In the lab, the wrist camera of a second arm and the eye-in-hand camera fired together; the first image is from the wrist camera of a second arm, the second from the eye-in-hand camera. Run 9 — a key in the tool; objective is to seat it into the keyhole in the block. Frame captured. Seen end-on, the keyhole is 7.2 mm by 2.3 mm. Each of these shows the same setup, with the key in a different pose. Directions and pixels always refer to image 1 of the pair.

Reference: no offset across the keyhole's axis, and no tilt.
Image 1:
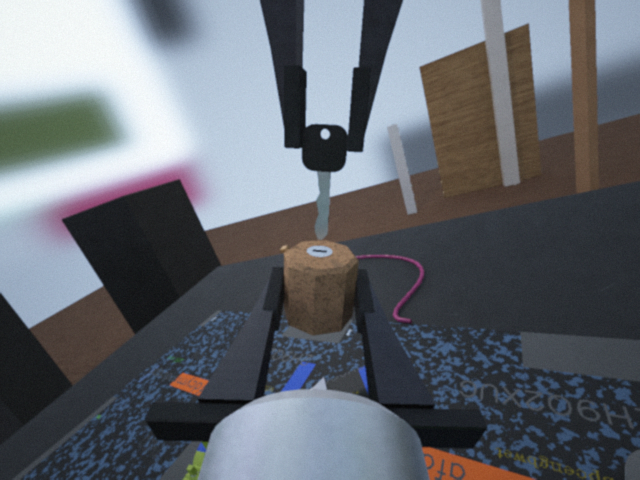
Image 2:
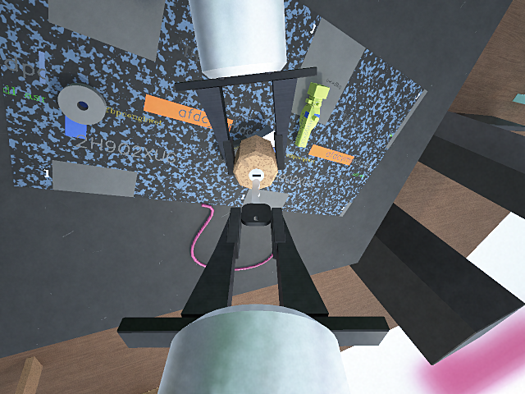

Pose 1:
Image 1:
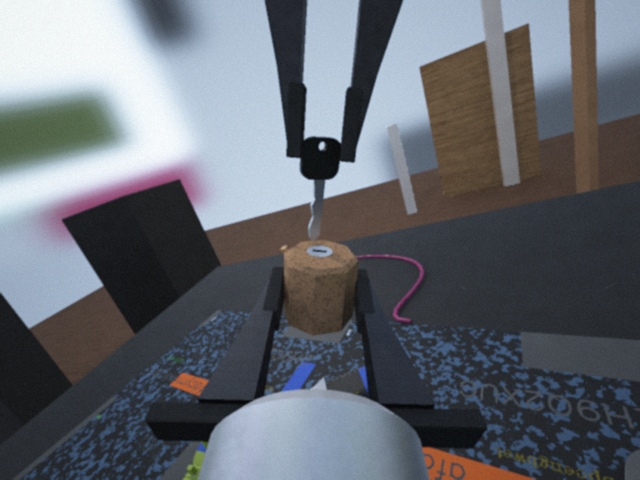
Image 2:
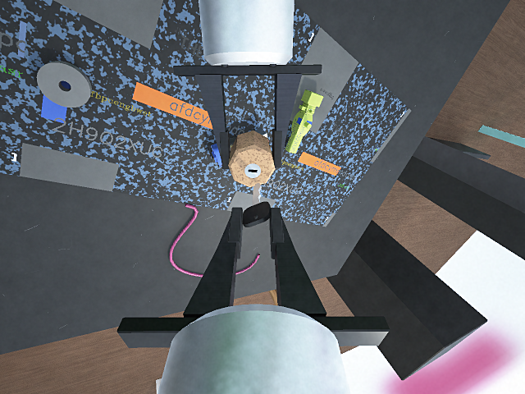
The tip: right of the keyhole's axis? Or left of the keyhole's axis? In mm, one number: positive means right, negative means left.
-3.9
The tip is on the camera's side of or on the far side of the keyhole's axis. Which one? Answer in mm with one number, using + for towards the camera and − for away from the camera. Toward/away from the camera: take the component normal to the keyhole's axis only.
-11.5
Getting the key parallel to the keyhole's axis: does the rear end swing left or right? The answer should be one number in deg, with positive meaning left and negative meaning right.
+3.2
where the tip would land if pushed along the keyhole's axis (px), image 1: x=312, y=241
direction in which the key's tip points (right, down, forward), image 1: [-0.10, 0.89, 0.44]

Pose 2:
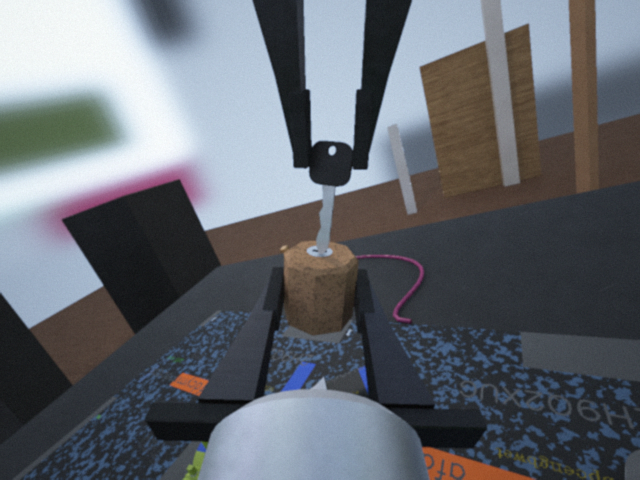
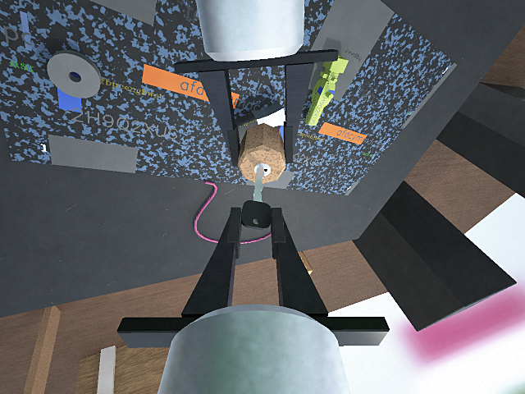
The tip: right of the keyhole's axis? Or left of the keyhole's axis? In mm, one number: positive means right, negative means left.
+0.7
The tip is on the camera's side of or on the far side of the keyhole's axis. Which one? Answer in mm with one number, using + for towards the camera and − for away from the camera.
+2.9
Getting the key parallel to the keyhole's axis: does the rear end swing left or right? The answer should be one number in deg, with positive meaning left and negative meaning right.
+3.3
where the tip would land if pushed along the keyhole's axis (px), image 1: x=321, y=253
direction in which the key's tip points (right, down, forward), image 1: [-0.10, 0.97, 0.24]

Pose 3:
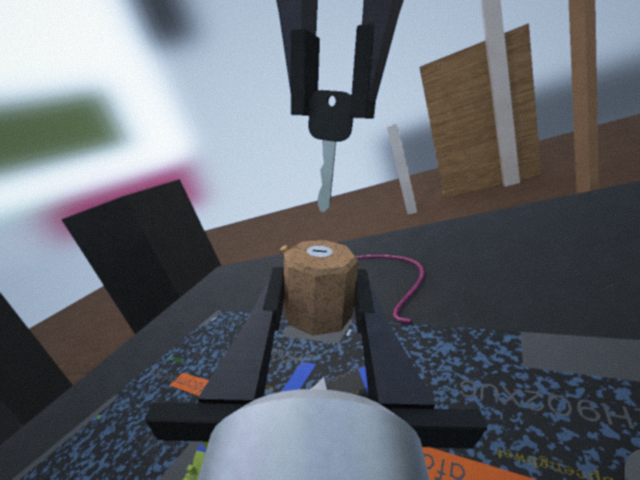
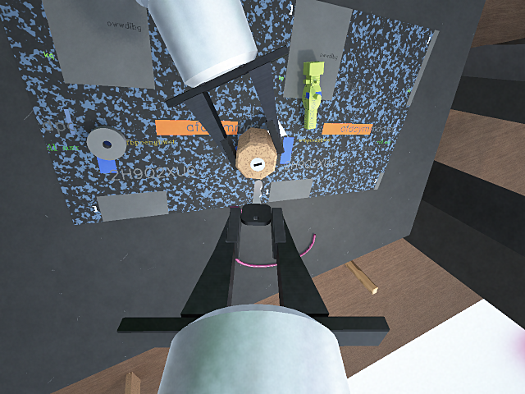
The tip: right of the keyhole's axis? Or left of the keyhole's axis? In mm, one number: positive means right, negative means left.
+0.6
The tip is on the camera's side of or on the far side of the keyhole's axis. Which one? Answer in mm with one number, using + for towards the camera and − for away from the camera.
-4.6
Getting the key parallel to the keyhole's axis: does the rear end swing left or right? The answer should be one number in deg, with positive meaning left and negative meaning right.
+2.0
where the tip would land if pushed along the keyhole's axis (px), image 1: x=320, y=247
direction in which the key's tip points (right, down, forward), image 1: [-0.08, 0.90, 0.44]

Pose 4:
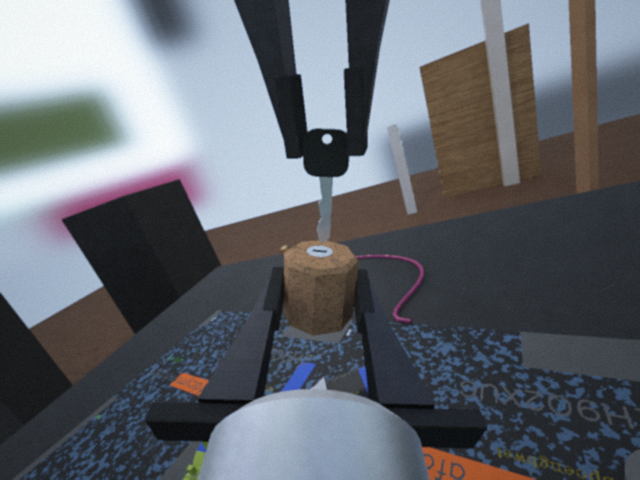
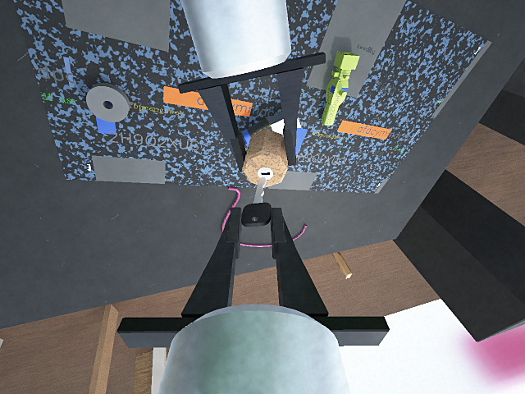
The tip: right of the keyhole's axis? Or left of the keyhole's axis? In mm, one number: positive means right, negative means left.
+1.2
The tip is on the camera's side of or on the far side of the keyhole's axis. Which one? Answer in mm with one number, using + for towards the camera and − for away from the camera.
+0.2
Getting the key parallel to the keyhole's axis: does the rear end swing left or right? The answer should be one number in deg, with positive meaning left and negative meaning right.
-0.4
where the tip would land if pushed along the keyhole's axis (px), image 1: x=322, y=251
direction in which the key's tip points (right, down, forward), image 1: [-0.03, 0.88, 0.48]
